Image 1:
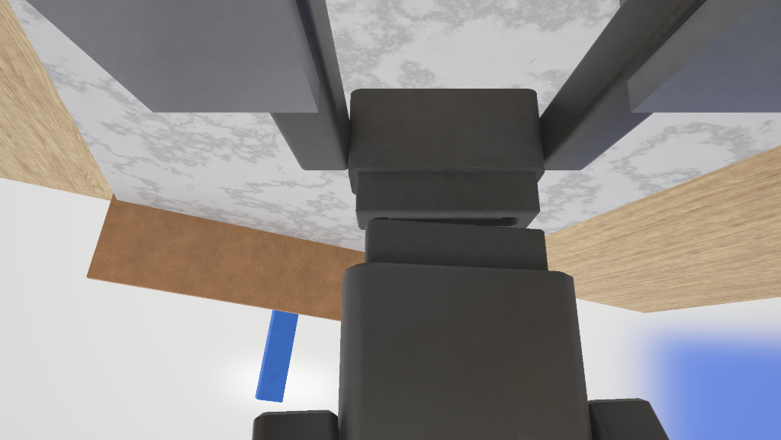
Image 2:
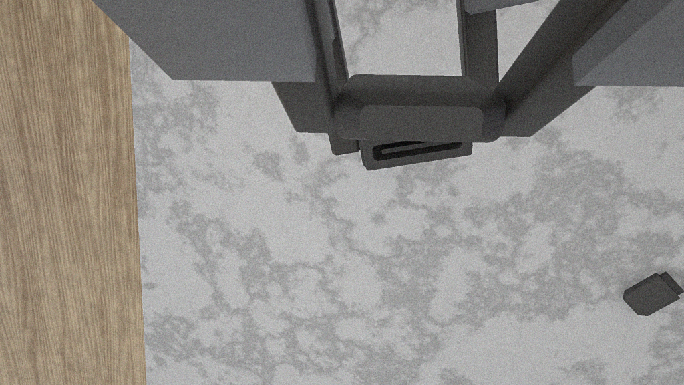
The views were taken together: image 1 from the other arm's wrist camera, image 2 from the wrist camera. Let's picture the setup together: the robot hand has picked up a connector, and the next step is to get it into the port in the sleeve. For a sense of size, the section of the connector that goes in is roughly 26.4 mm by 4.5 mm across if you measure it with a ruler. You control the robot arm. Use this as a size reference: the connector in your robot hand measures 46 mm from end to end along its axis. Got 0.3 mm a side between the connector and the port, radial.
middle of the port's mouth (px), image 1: (445, 221)
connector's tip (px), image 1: (456, 228)
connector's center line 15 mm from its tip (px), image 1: (460, 333)
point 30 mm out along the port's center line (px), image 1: (451, 393)
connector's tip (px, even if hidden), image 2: (407, 89)
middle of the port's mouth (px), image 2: (416, 147)
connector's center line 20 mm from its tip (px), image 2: (411, 101)
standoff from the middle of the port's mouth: 7.2 mm
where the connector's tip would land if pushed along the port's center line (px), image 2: (406, 86)
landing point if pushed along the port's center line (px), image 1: (454, 182)
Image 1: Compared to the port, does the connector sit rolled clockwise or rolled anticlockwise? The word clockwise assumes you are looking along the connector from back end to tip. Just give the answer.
clockwise
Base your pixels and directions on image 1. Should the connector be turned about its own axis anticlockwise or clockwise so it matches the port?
anticlockwise
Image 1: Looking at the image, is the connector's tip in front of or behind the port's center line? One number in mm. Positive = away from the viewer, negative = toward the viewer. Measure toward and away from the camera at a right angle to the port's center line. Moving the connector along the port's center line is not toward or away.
-18.4
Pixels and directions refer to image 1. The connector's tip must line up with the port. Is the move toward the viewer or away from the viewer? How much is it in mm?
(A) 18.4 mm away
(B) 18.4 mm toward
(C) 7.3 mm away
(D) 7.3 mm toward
A
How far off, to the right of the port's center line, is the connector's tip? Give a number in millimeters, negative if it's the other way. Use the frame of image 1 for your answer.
1.7
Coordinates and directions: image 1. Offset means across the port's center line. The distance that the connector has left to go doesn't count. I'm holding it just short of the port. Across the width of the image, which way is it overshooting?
To the right.
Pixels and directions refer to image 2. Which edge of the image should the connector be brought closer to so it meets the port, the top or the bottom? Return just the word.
bottom
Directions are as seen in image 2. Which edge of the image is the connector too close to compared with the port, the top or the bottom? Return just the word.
top
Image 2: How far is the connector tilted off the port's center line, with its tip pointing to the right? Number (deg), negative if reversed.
0.0
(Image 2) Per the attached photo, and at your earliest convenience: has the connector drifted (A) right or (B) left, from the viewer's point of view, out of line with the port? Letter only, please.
B
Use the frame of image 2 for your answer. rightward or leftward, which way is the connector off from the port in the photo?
leftward
